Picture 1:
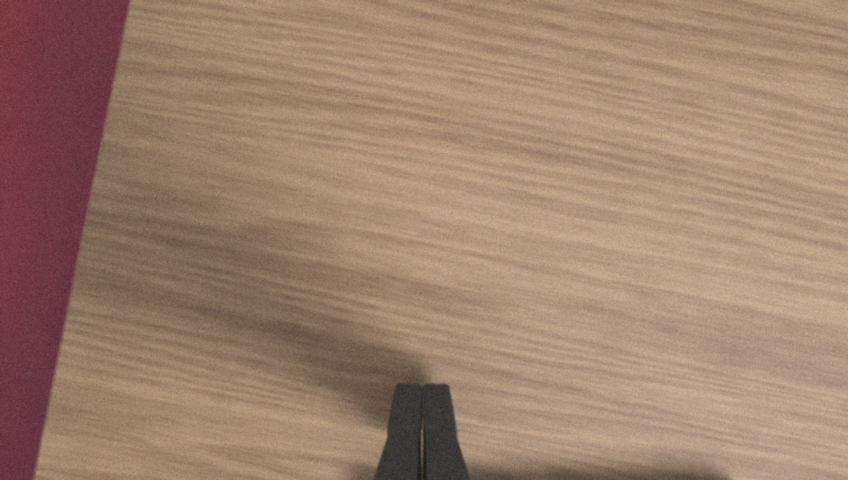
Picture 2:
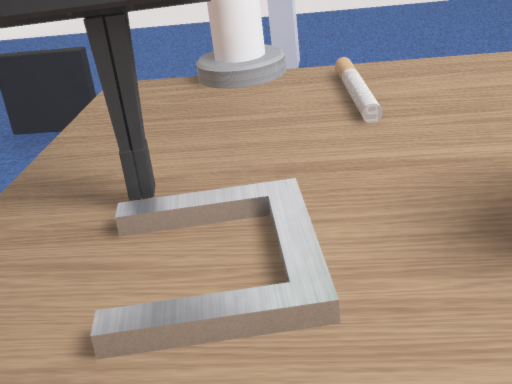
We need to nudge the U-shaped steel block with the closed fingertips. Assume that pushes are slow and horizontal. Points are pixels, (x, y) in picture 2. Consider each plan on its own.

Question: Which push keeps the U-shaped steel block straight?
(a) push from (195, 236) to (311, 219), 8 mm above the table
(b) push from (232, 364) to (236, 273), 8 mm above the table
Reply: (b)
